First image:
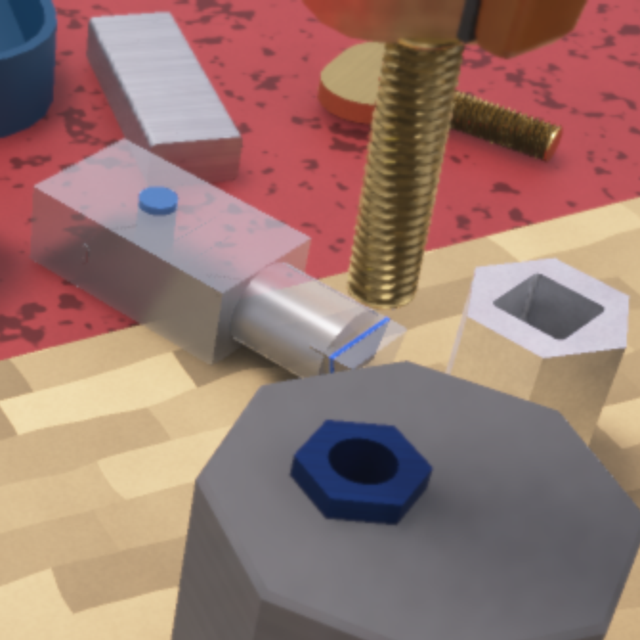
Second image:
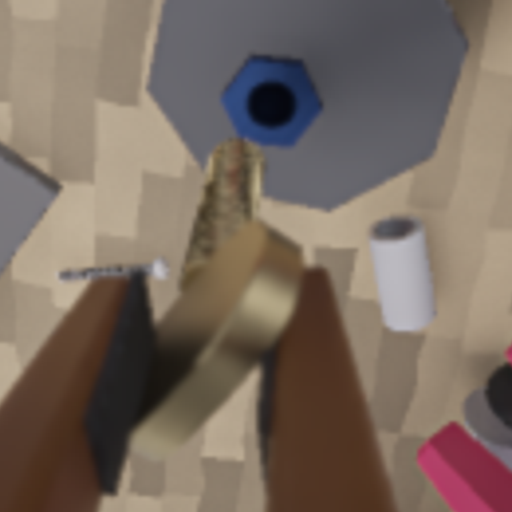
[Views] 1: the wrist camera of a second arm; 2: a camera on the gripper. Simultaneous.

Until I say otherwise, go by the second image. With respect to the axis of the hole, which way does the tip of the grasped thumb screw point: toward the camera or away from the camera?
toward
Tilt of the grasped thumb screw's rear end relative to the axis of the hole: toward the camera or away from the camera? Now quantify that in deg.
3.1° away
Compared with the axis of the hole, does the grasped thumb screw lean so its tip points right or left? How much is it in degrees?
0.5° right
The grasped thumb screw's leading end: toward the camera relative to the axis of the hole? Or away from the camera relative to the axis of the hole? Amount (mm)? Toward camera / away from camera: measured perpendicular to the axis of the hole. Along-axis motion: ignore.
1 mm away
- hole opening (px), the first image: (363,461)
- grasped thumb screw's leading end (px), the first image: (381,290)
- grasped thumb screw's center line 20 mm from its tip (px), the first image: (409,132)
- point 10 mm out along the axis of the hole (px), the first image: (379,397)
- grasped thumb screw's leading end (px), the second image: (238,161)
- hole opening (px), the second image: (271,105)
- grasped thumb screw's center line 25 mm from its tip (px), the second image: (218,257)
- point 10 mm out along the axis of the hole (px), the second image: (268,128)
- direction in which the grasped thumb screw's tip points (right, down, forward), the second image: [0.10, -0.42, 0.90]
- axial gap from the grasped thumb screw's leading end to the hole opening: 23 mm
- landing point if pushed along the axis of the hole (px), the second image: (248,104)
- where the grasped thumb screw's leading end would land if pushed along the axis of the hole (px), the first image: (344,443)
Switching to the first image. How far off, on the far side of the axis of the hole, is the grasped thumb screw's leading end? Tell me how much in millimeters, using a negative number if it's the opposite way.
3
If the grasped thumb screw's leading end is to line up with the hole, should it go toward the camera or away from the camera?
toward
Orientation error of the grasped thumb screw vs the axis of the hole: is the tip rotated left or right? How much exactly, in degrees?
2.7° right
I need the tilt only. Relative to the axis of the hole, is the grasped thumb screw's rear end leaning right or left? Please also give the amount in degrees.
2.7° left
